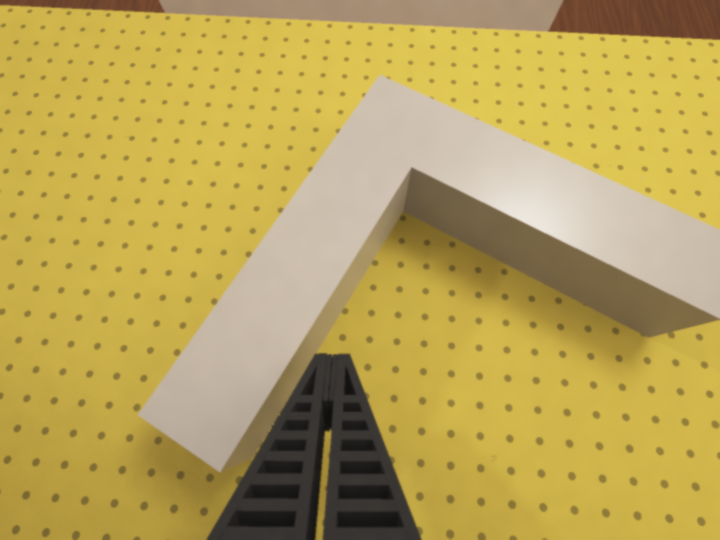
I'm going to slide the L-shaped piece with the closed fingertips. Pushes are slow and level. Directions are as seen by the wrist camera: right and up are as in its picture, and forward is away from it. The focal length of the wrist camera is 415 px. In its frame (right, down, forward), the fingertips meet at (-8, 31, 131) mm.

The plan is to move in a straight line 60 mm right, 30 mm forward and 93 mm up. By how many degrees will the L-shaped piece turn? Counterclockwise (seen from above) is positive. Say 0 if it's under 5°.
0
